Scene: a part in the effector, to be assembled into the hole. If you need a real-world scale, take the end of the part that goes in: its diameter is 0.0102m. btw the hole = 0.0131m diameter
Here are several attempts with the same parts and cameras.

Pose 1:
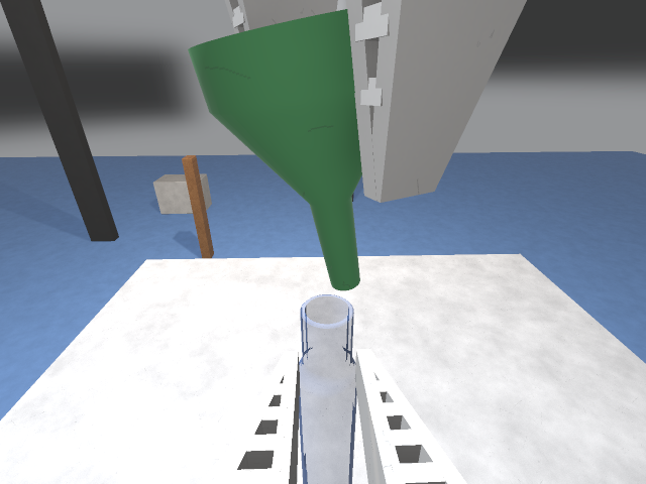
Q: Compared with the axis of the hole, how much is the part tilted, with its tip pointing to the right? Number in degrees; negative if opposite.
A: 10
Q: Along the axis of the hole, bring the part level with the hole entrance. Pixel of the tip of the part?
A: x=344, y=312
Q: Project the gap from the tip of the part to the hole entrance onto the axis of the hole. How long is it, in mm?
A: 10.7 mm

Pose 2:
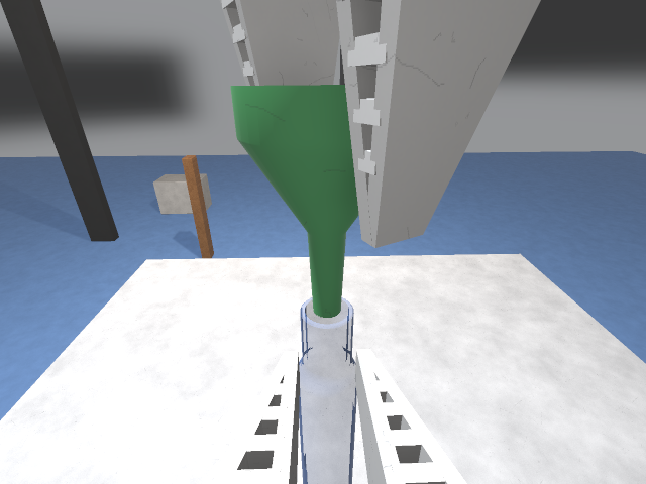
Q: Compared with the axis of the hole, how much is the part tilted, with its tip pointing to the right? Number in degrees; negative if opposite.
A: 0
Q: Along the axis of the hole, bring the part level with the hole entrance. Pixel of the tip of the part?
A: x=327, y=309
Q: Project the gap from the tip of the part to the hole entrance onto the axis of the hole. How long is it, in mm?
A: 0.1 mm

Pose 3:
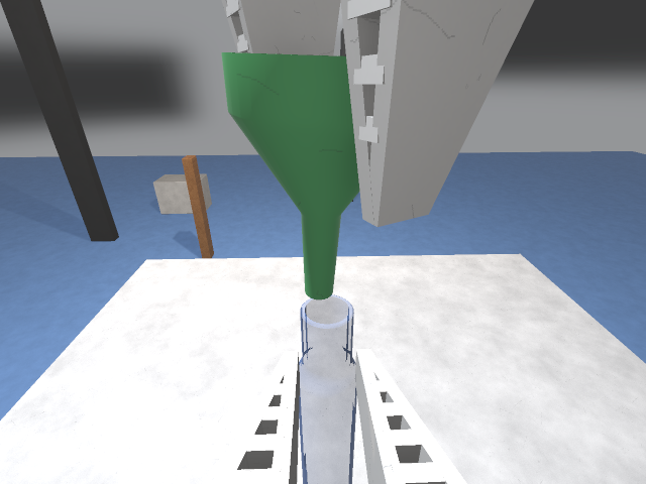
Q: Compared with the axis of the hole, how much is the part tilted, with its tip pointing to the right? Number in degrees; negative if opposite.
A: -2
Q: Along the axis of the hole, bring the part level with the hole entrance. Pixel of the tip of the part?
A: x=319, y=306
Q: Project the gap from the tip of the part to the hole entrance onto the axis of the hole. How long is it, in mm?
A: 5.6 mm

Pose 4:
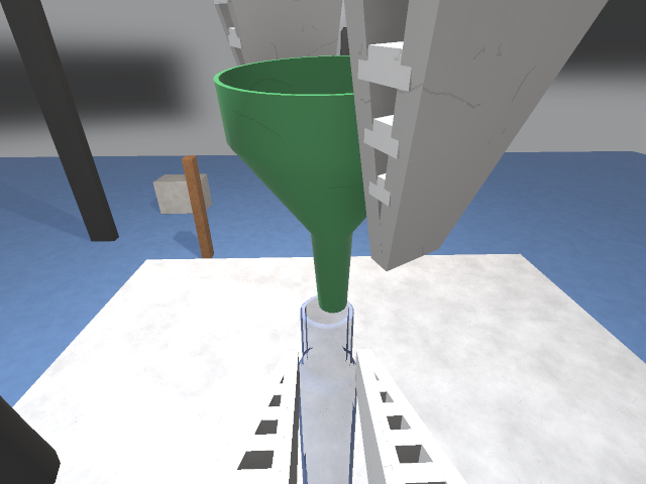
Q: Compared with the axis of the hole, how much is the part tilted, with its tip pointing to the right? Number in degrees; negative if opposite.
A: 1
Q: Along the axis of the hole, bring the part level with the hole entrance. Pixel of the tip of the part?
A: x=332, y=311
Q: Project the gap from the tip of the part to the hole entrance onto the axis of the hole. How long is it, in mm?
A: 3.5 mm

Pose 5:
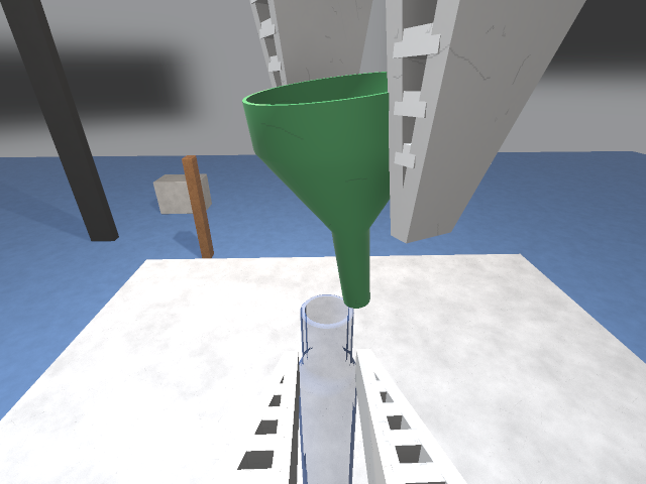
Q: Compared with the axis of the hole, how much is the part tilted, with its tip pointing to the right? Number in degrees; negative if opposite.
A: 6
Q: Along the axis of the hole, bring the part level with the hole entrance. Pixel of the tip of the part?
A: x=356, y=301
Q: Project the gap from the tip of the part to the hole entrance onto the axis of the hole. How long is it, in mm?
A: 0.8 mm

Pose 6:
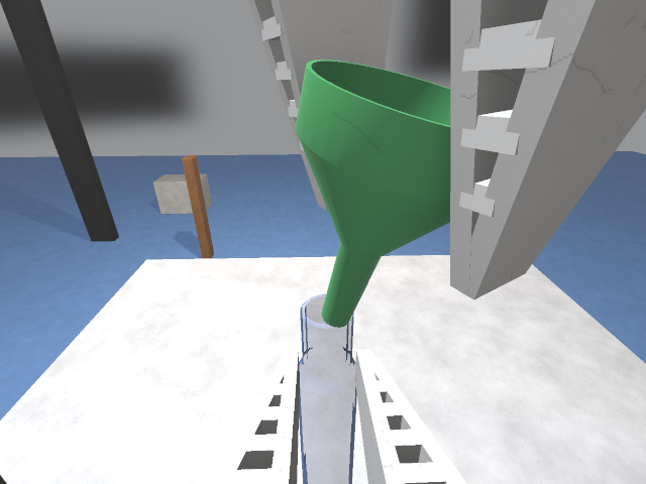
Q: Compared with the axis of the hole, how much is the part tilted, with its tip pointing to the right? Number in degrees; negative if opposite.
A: -14
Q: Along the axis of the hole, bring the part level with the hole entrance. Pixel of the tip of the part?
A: x=335, y=319
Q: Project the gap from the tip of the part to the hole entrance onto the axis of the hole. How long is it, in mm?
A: 1.3 mm
